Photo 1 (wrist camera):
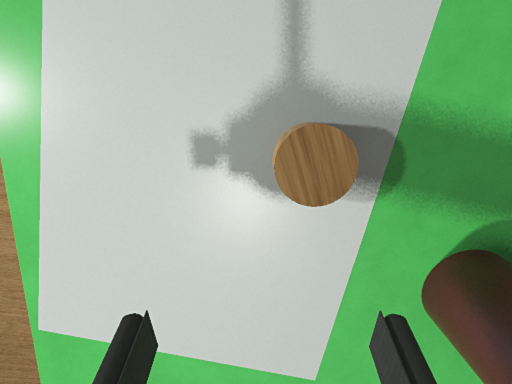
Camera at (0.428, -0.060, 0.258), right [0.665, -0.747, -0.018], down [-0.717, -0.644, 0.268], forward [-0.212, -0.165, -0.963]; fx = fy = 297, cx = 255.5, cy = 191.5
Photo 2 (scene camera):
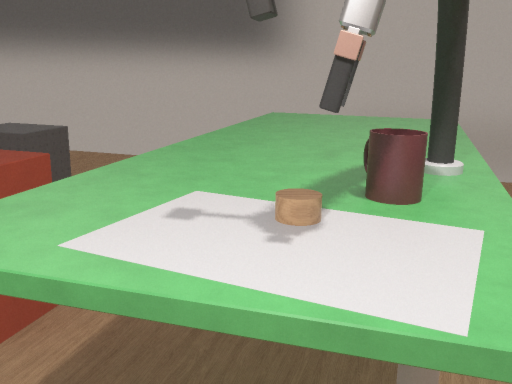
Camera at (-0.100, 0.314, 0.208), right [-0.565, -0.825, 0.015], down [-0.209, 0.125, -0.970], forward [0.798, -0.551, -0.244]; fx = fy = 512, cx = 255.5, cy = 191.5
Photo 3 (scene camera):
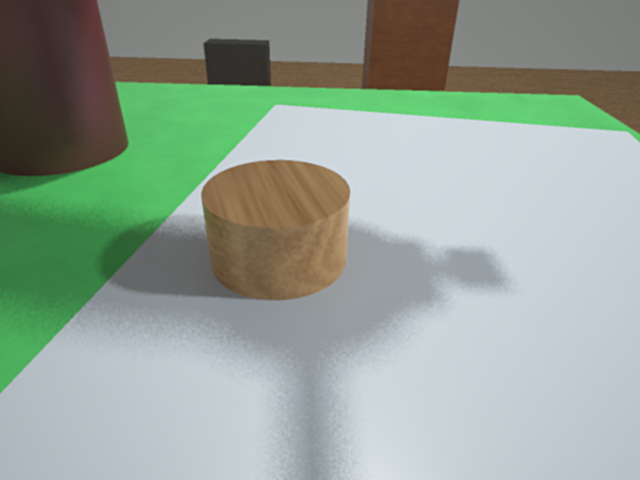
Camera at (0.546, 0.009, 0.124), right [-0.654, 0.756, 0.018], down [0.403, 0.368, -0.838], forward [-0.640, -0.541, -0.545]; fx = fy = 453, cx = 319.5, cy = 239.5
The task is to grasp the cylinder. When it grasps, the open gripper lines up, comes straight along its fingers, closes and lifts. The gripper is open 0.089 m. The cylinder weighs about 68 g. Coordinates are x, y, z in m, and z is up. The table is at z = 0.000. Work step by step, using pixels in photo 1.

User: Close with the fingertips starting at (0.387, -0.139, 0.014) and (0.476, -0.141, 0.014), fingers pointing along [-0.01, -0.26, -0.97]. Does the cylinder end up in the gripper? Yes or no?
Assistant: Open fingertips: (297, 209) and (375, 133)
Their height above the table: 0.014 m
Way in: clear.
The fingers overlap it by 0.025 m from their tips.
Width at the pads: 0.063 m
Once gripped, the pads press on it about 5° from head-on.
Weight: about 68 g
Center of mass: (312, 162)
The pads can hold that.
Answer: Yes
